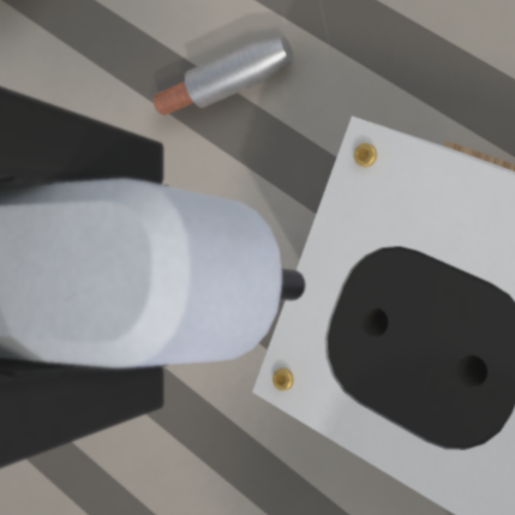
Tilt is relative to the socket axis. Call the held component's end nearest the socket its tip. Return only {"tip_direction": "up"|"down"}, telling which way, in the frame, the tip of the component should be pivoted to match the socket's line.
{"tip_direction": "up"}

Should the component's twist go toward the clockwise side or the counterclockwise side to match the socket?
clockwise

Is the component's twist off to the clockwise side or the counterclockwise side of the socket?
counterclockwise

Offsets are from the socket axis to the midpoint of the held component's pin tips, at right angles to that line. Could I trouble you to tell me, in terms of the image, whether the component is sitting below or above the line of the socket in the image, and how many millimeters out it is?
Above, 11.7 mm

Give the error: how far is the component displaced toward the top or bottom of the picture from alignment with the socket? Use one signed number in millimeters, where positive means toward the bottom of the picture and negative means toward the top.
-11.7 mm

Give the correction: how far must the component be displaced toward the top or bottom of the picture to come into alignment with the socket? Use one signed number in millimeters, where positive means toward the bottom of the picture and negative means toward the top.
+11.7 mm

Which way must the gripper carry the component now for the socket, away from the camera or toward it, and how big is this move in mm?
Toward the camera, 13.7 mm.

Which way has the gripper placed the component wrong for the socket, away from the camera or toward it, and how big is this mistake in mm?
Away from the camera, 13.7 mm.
